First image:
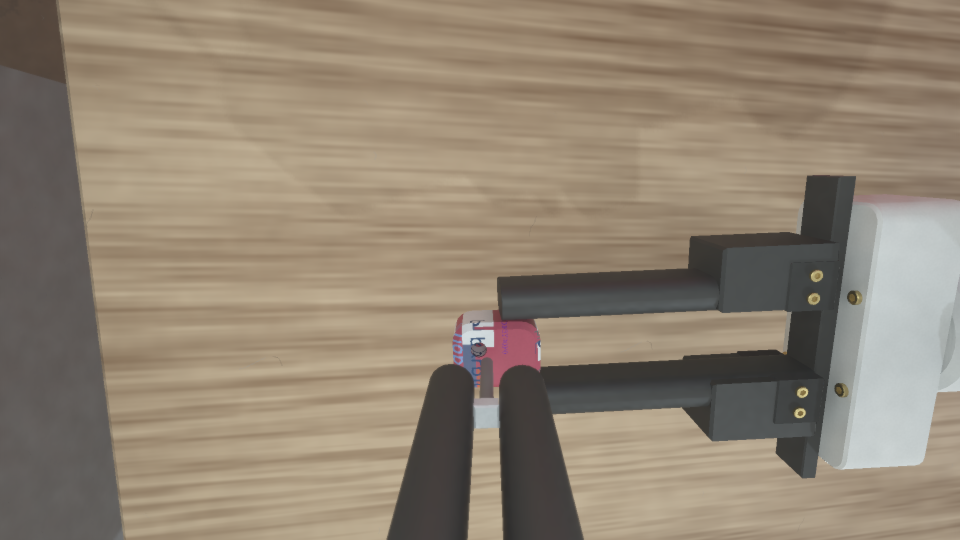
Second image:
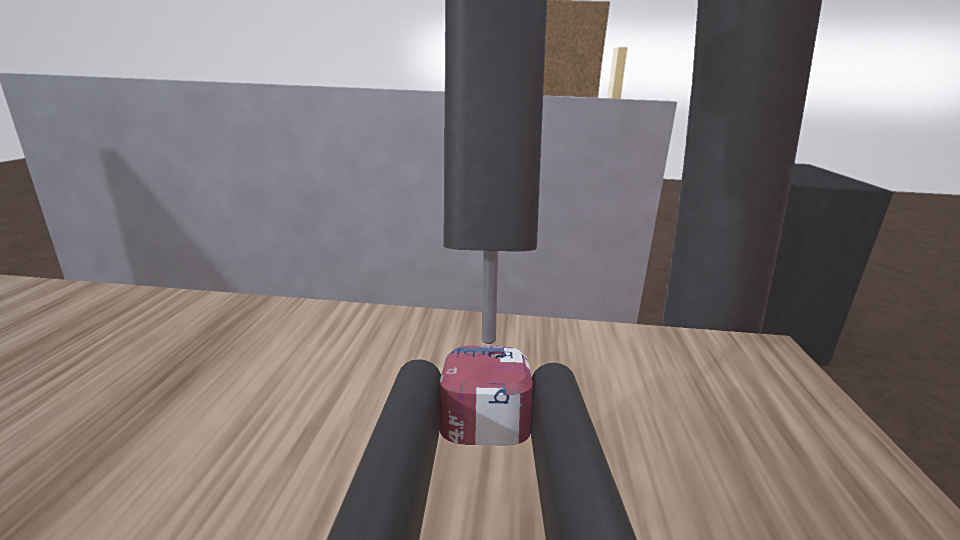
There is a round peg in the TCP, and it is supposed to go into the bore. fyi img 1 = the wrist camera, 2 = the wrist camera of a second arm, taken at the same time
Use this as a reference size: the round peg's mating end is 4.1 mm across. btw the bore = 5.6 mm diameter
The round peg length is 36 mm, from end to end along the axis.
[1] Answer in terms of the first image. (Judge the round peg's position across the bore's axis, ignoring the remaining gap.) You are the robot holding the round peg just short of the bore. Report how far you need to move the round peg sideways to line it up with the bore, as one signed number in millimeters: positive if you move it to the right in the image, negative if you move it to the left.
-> -2.8 mm

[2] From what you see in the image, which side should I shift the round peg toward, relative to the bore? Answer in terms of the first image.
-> The left

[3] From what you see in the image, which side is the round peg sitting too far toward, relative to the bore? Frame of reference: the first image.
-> The right

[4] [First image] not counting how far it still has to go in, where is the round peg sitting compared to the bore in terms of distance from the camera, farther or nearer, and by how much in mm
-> farther, 2.5 mm

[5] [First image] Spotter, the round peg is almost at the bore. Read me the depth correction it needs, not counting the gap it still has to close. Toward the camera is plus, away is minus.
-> +2.5 mm

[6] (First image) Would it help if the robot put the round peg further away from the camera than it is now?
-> No
